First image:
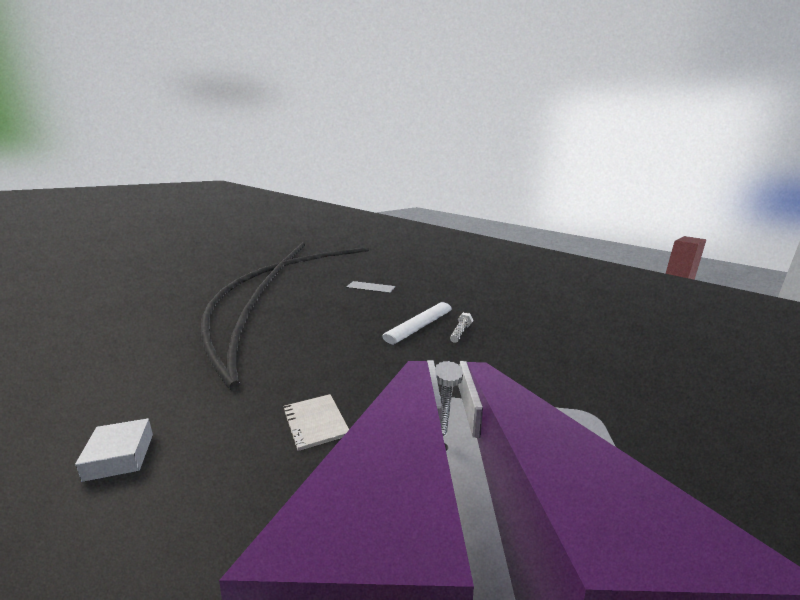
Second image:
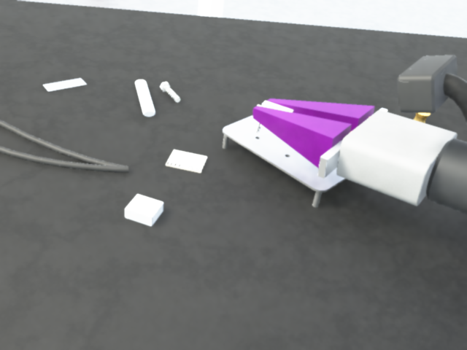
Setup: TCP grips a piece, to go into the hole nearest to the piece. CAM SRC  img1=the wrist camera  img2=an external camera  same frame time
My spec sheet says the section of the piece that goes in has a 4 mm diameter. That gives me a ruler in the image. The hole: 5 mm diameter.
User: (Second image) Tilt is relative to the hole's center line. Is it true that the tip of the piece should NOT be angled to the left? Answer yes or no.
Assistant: yes

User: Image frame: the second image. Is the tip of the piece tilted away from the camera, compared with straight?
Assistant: Yes

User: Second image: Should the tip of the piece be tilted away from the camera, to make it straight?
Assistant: No

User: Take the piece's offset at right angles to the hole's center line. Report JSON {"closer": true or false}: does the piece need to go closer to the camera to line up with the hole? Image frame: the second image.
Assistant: {"closer": true}

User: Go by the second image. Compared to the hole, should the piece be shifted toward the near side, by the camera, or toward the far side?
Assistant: Toward the near side, 0.7 mm.

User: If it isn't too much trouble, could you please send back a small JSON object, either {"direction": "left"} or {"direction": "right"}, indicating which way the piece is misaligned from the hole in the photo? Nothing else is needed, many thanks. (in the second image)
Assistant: {"direction": "left"}
